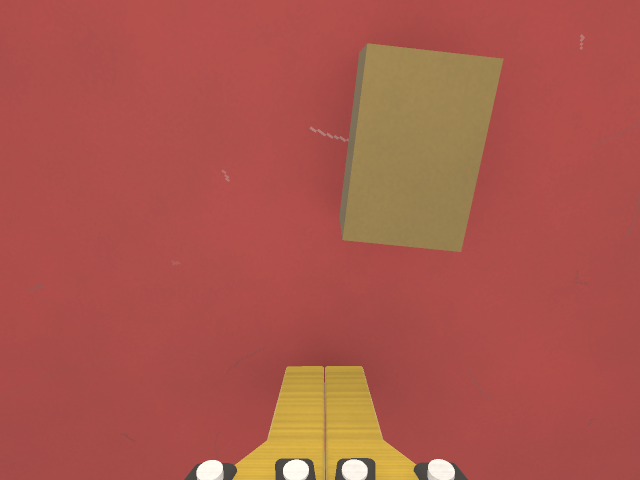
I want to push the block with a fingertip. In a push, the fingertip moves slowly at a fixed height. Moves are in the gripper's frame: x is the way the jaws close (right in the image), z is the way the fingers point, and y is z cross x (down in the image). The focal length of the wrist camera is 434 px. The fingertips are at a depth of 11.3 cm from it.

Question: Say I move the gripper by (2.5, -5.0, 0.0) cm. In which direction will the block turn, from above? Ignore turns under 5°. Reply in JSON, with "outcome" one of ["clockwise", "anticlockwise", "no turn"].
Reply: {"outcome": "anticlockwise"}
